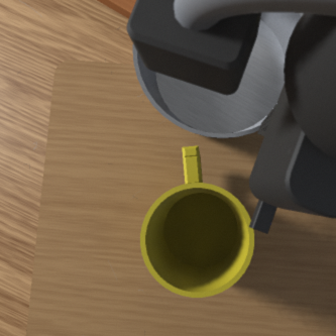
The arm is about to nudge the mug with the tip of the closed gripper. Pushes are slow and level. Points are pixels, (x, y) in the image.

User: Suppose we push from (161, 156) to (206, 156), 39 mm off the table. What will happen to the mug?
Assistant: It slides, and turns clockwise by about 25° (seen from above).
